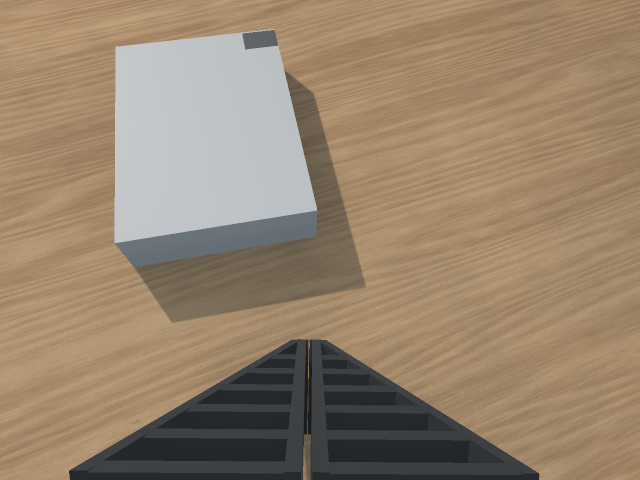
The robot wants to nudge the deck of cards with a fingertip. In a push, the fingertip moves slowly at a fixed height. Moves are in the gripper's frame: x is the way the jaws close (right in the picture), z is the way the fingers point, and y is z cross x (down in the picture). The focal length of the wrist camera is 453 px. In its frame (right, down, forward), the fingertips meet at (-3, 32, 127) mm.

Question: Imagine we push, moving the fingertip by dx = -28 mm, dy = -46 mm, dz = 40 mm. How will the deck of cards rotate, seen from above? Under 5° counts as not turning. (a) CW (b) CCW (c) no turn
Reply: c
